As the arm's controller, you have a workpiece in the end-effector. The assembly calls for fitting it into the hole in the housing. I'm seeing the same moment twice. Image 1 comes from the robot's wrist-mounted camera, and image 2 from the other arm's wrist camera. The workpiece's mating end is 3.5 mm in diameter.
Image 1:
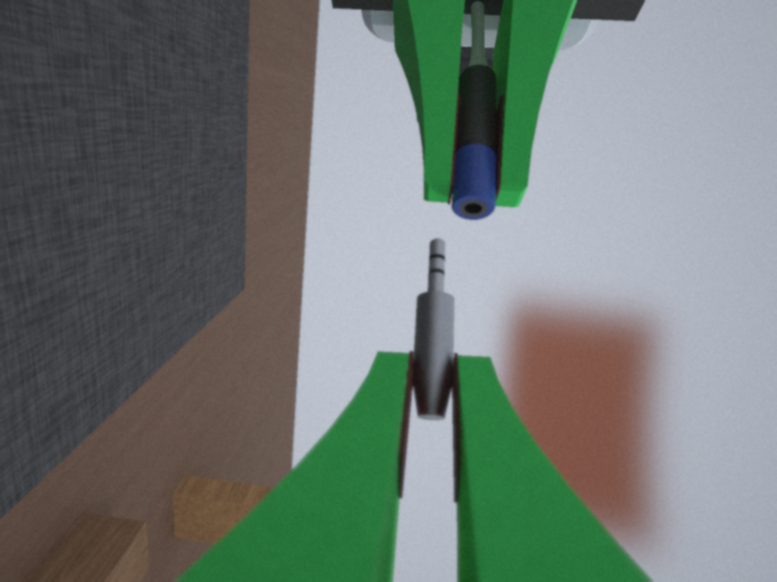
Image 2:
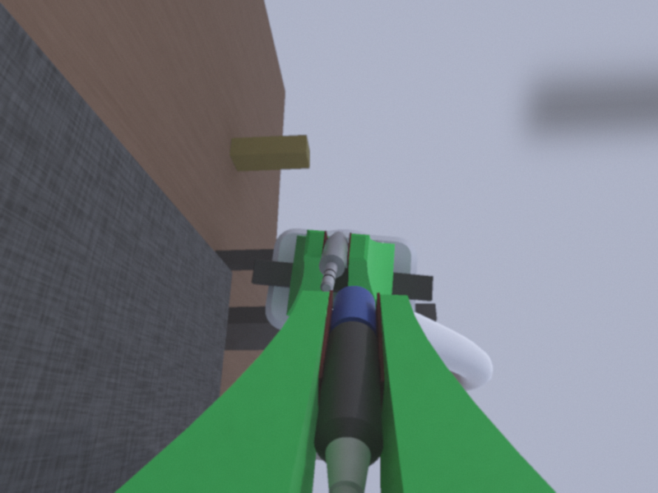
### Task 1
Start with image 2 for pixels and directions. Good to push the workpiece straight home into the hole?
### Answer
No. Shift the workpiece 7 mm right and 2 mm closer to the camera. Then guide it straight in.
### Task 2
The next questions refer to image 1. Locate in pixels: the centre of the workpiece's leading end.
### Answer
[437, 241]
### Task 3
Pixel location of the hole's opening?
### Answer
[473, 208]
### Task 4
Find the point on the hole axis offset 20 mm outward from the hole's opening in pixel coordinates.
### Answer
[470, 284]
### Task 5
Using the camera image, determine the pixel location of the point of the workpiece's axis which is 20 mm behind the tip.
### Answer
[434, 326]
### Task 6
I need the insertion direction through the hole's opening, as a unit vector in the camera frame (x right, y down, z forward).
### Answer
[0.10, -0.88, 0.46]
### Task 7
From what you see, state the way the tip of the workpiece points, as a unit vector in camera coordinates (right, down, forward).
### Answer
[0.07, -0.90, 0.43]
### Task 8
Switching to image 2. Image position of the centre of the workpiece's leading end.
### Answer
[326, 288]
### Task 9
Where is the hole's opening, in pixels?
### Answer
[354, 303]
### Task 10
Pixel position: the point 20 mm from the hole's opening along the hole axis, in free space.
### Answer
[355, 270]
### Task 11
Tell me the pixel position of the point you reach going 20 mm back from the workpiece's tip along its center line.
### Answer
[333, 258]
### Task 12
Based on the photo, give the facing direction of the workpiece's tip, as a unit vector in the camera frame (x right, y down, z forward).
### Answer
[-0.10, 0.36, -0.93]
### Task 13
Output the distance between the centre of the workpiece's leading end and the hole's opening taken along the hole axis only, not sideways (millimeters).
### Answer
11
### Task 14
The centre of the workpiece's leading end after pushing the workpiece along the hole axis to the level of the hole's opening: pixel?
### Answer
[322, 307]
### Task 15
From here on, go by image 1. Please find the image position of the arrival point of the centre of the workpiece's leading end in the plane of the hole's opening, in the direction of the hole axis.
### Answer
[440, 202]
